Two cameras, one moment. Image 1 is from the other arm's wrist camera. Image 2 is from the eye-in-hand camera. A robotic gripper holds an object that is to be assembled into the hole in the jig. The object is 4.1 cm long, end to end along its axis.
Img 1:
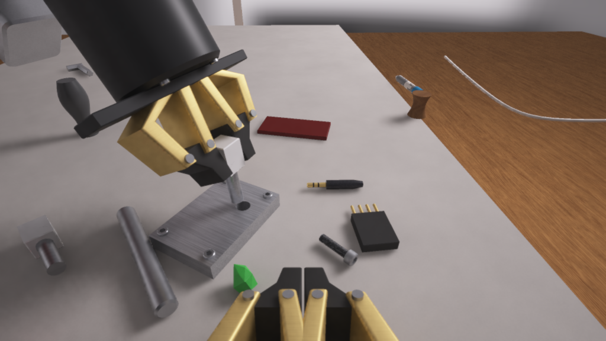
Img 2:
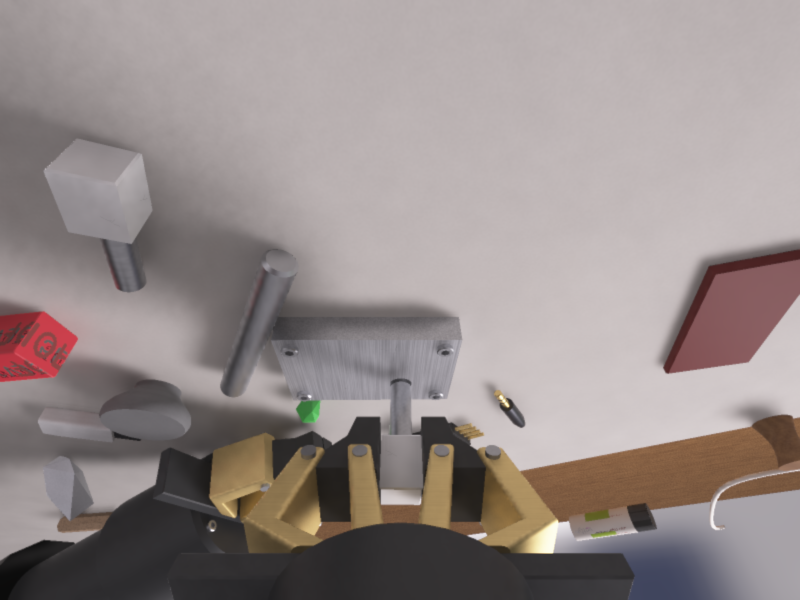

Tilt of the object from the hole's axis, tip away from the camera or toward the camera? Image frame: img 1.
Toward
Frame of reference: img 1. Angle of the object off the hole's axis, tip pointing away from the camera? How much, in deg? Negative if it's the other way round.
-2
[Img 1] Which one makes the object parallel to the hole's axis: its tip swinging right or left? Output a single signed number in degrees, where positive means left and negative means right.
+5
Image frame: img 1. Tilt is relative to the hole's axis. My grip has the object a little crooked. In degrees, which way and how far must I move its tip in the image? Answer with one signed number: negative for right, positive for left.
5°
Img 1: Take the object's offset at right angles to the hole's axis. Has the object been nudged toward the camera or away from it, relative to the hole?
Away from it
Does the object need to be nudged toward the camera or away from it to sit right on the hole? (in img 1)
Toward it
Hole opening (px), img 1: [243, 205]
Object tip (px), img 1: [237, 199]
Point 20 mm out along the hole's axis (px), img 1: [239, 180]
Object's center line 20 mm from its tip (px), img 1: [230, 173]
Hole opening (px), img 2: [400, 383]
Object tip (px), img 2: [400, 387]
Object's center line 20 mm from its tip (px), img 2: [400, 435]
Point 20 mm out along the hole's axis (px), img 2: [401, 431]
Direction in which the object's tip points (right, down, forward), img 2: [0.00, -0.69, 0.72]
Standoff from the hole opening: 3.7 mm
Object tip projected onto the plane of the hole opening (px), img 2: [400, 379]
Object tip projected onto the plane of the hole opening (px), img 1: [238, 204]
